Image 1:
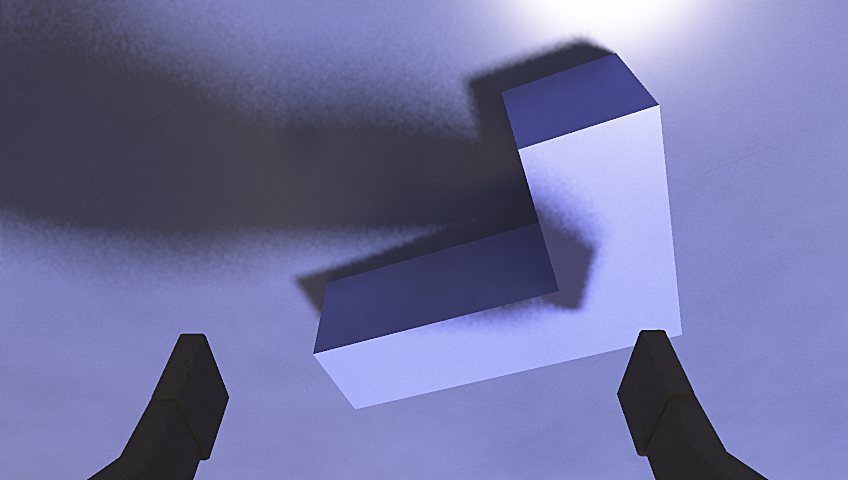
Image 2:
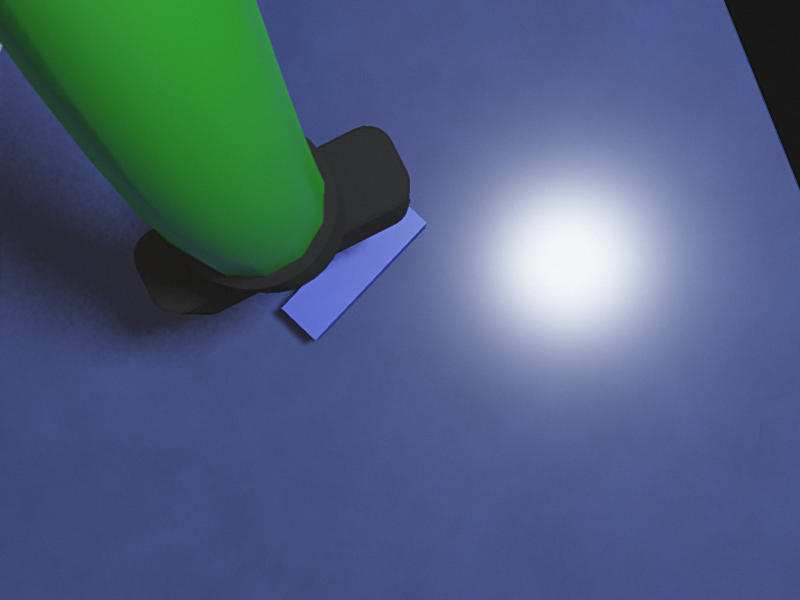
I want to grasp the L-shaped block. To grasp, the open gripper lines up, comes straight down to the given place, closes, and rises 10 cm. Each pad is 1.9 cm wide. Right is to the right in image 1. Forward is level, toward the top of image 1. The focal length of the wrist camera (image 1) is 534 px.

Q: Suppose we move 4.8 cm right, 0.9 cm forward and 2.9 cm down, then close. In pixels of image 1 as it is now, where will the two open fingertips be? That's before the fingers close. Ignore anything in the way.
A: (434, 251) and (789, 248)

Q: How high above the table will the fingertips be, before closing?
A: 2.5 cm

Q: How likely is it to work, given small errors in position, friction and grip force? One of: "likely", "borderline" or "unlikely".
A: likely

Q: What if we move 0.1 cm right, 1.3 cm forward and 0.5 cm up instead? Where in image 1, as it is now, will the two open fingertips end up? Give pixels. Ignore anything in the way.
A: (199, 344) and (652, 340)

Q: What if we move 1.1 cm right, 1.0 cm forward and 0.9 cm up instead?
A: (247, 368) and (707, 365)

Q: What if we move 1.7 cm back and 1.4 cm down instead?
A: (250, 366) and (595, 363)

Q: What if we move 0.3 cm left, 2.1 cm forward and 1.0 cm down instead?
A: (195, 264) and (624, 261)

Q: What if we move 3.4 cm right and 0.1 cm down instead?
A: (376, 362) and (780, 358)

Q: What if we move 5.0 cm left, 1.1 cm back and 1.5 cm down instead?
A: (47, 346) and (400, 343)

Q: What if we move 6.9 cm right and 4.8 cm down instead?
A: (505, 230) and (812, 227)

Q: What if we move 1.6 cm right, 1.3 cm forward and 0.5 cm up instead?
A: (277, 344) and (733, 341)
